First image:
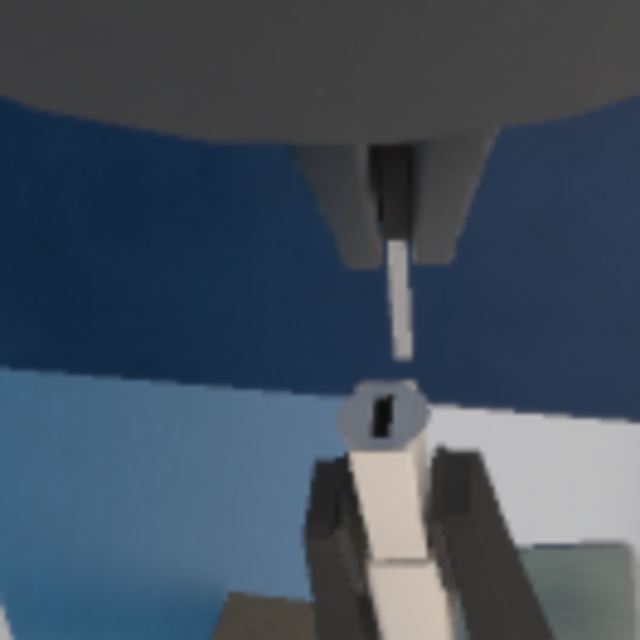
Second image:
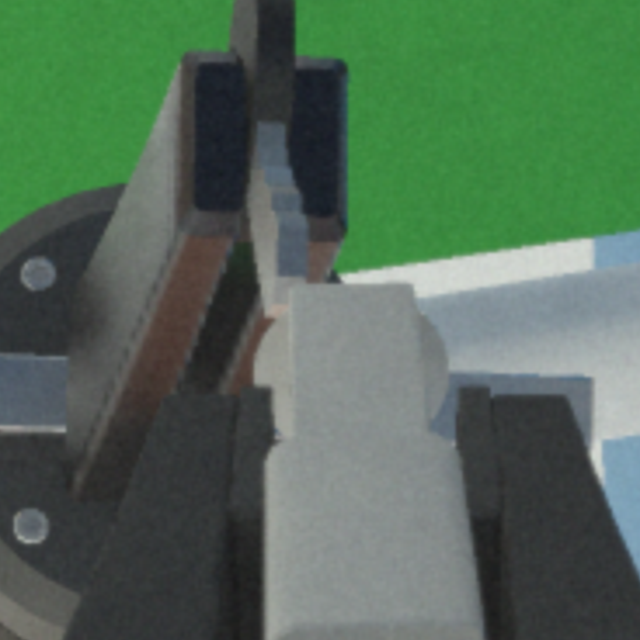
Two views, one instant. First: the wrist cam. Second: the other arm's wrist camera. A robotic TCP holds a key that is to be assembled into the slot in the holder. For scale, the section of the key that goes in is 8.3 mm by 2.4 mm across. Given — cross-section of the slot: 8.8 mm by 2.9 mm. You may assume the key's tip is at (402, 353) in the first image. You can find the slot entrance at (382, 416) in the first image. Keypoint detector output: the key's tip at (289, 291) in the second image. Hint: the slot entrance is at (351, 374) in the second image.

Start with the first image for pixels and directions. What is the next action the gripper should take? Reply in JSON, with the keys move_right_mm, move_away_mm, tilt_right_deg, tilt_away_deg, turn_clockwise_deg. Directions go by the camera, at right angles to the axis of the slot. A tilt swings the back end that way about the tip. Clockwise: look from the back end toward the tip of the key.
{"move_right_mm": -4.6, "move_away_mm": -0.5, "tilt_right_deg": -5, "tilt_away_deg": -2, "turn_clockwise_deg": 8}
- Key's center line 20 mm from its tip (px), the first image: (395, 236)
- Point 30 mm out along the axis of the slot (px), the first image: (350, 256)
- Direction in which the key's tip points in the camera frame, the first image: [0.07, 0.79, 0.61]
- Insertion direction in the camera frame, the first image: [0.16, 0.75, 0.64]
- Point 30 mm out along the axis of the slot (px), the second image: (340, 204)
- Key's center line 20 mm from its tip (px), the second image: (268, 174)
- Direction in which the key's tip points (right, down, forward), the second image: [0.12, 0.54, -0.83]
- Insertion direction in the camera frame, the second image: [0.04, 0.50, -0.86]
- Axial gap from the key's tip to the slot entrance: 11.0 mm
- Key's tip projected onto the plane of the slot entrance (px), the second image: (290, 359)
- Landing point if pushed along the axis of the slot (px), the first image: (412, 408)
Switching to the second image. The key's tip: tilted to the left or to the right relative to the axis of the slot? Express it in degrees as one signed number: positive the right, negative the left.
5
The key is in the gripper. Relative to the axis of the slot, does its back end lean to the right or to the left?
Left
